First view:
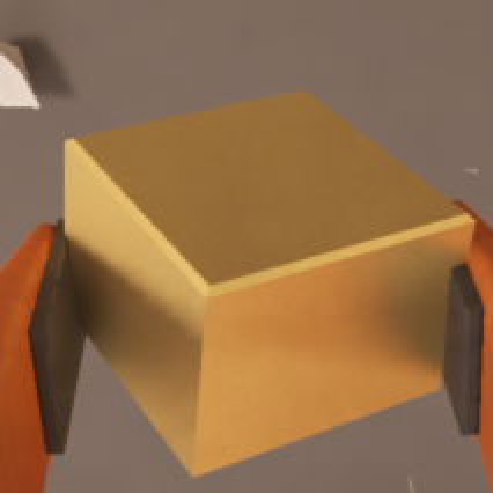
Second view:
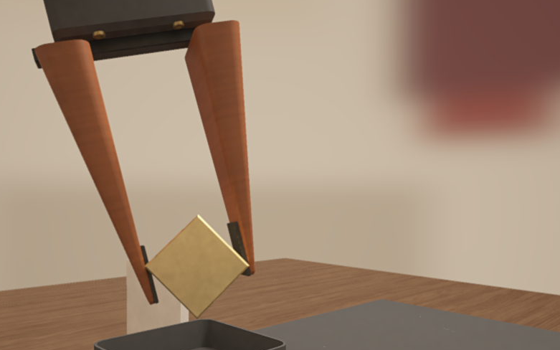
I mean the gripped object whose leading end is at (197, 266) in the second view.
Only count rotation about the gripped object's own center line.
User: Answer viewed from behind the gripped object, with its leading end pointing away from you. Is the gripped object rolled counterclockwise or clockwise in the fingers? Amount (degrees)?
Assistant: 29.4° clockwise

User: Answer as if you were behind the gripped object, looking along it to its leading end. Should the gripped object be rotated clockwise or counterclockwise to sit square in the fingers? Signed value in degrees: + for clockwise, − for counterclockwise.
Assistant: -29.4

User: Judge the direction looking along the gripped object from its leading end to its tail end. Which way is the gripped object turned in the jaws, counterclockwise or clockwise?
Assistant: Counterclockwise

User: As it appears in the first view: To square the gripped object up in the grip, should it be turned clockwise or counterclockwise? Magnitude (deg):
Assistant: 29.4° clockwise
